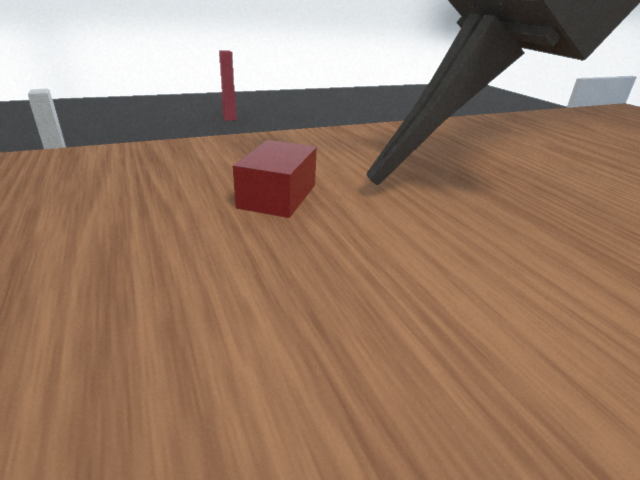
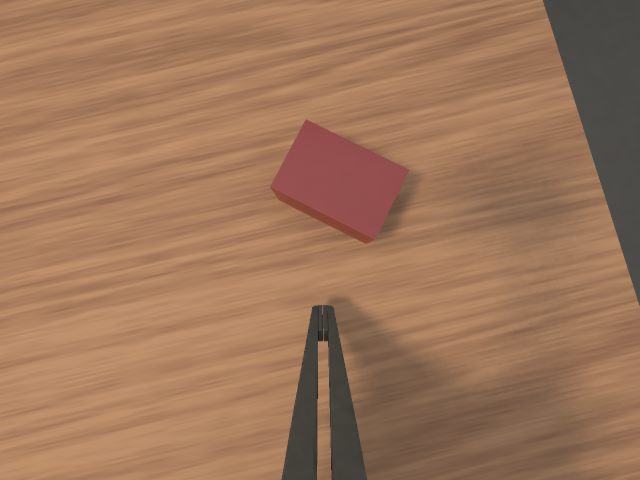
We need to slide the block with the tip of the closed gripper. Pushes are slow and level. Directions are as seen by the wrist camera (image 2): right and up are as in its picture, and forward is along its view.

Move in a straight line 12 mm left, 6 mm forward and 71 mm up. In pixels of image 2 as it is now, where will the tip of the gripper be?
(300, 178)

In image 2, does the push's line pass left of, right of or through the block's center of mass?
Left of it

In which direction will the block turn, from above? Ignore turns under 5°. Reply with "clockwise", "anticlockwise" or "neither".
clockwise
